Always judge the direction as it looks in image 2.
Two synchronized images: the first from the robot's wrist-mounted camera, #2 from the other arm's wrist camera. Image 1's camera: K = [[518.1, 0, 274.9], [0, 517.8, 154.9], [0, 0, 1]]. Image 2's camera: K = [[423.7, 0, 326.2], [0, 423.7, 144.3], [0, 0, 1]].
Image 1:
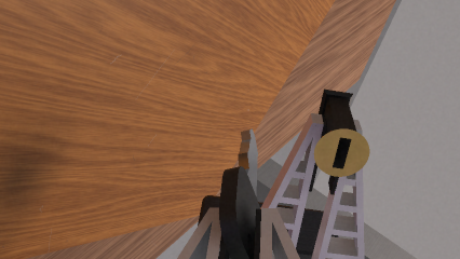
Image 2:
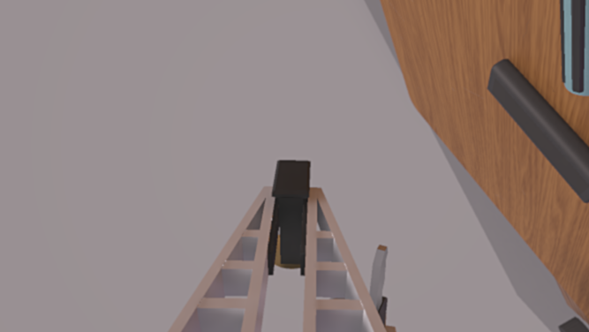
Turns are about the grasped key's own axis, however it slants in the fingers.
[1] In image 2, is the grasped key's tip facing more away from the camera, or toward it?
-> toward

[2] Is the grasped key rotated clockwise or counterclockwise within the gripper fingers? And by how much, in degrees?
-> clockwise, 15 degrees

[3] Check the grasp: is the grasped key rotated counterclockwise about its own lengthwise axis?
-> no
